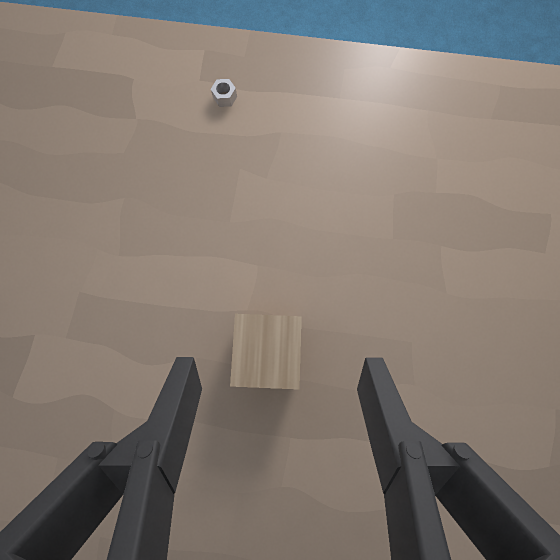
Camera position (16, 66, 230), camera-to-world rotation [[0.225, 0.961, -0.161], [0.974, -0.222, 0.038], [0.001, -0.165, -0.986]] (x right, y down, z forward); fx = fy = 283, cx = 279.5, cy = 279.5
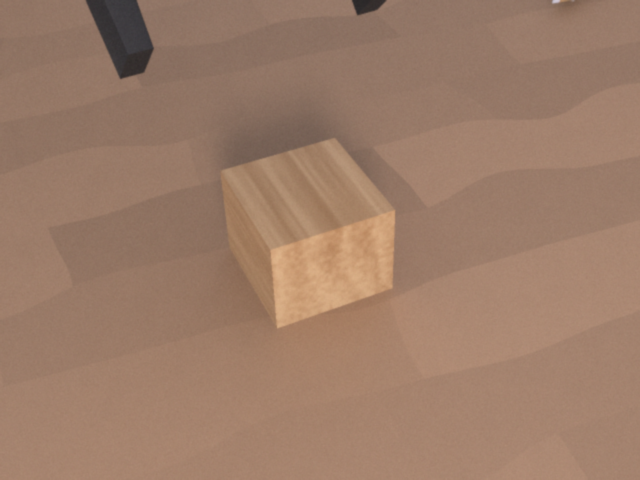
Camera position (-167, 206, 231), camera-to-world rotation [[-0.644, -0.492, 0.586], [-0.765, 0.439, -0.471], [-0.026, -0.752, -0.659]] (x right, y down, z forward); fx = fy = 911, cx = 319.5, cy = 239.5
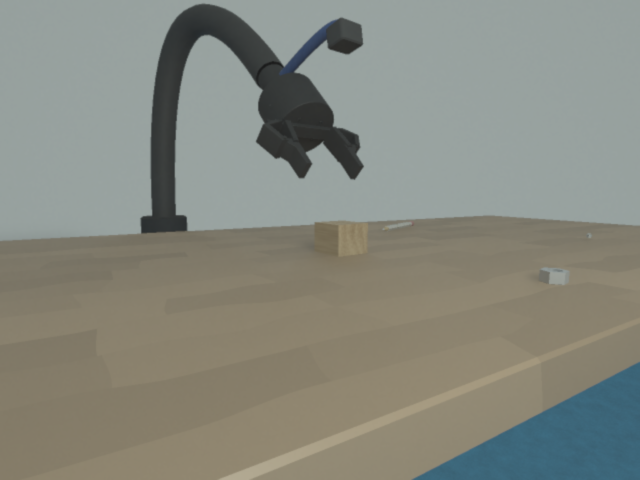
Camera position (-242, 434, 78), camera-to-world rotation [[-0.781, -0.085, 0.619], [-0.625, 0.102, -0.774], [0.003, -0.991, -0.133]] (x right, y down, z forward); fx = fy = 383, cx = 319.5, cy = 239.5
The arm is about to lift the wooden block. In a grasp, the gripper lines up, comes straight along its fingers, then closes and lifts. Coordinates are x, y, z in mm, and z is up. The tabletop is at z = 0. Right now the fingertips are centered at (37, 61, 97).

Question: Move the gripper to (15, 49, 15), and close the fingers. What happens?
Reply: It's held firmly, and lifts cleanly.

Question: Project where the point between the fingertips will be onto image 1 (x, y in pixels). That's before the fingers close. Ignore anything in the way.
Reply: (256, 331)

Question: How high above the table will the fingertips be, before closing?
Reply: 15 mm
